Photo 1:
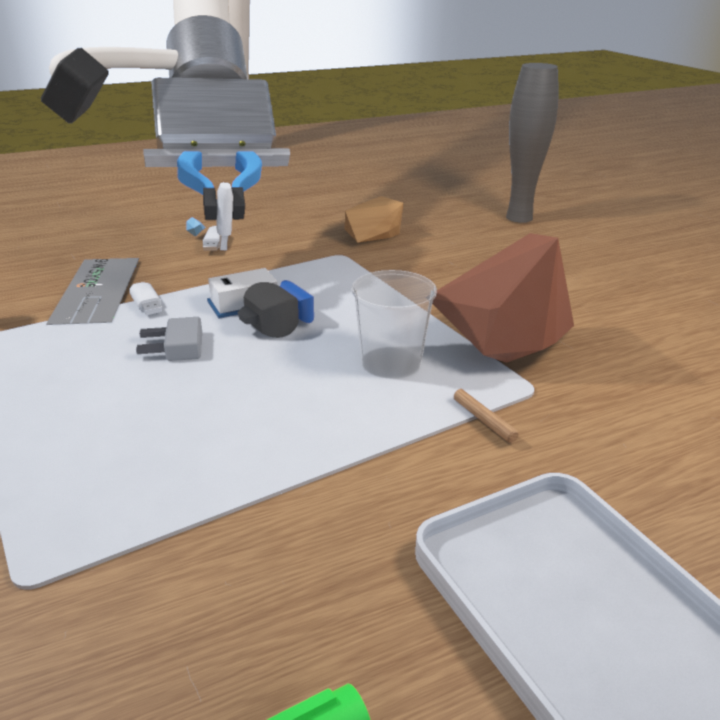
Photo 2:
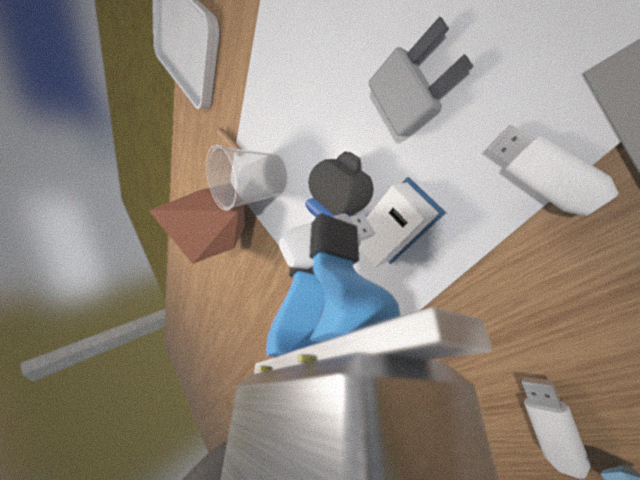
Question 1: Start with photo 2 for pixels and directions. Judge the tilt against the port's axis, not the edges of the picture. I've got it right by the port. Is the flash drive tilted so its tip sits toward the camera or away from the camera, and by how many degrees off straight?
Tip toward the camera, 8°

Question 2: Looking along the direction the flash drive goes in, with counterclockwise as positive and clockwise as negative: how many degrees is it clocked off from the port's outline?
-11°

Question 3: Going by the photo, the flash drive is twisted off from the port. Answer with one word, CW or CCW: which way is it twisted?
CW

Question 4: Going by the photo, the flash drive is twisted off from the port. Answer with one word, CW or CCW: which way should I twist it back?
CCW

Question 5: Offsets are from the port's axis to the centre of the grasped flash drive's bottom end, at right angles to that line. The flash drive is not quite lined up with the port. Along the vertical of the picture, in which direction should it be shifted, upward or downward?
Downward
